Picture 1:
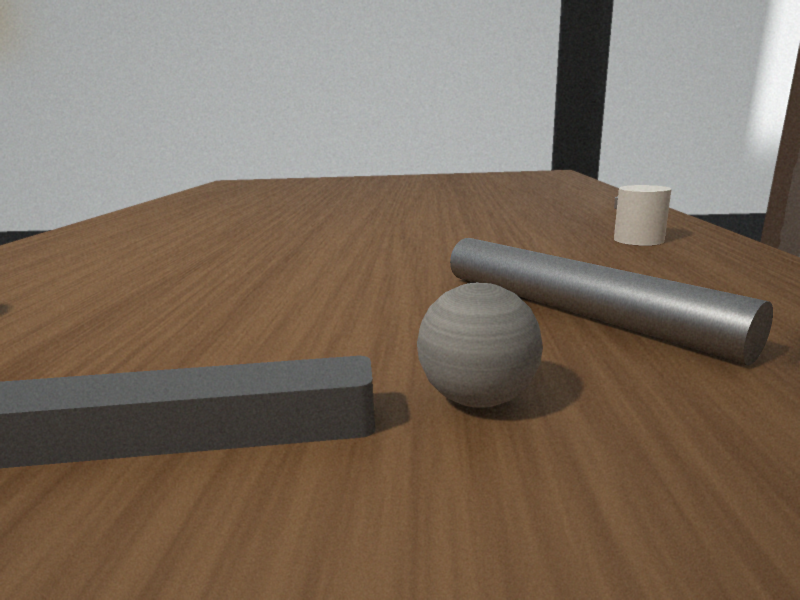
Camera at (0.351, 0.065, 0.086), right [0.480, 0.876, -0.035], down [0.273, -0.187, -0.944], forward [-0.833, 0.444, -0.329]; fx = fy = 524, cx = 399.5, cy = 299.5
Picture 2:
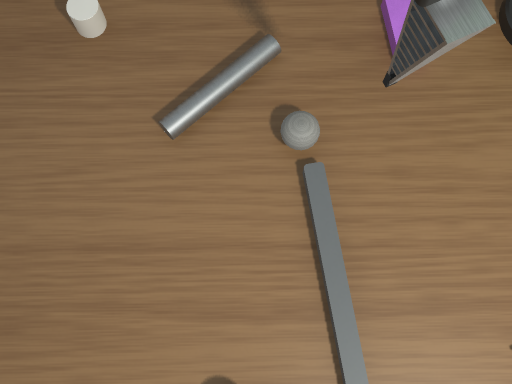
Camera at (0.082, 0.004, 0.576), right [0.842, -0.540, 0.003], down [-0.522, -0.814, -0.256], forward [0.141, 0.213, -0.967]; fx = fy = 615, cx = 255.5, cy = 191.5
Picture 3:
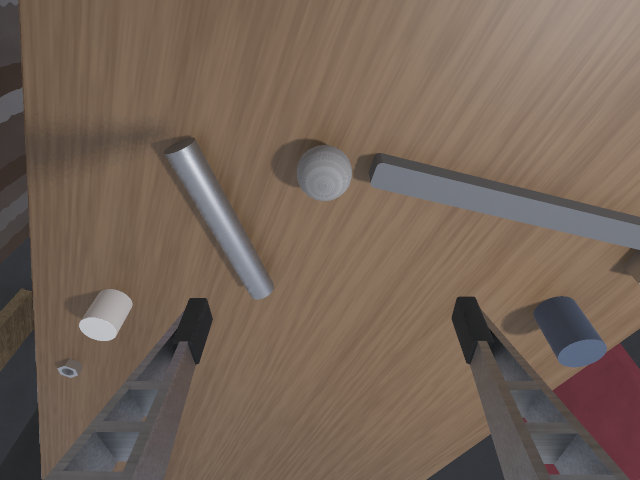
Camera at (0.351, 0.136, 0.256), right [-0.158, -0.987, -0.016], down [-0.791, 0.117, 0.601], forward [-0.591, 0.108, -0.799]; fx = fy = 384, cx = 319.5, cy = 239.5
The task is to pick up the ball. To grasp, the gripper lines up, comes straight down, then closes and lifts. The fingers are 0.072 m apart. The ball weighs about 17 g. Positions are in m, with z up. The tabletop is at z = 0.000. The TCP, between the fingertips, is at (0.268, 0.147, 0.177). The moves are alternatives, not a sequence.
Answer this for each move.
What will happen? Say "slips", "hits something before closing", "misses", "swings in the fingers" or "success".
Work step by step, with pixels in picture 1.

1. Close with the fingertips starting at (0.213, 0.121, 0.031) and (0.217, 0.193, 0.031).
Open fingertips: (349, 311) and (540, 274)
Their height above the table: 0.031 m
Way in: clear.
The fingers overlap it by 0.001 m from their tips.
They meet a corner or a slope.
That's too steep for friction to hold.
Answer: slips

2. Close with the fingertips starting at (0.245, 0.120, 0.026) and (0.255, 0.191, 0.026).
Open fingertips: (396, 369) and (624, 323)
Their height above the table: 0.026 m
Way in: clear.
The fingers overlap it by 0.004 m from their tips.
They meet a corner or a slope.
That's too steep for friction to hold.
Answer: slips
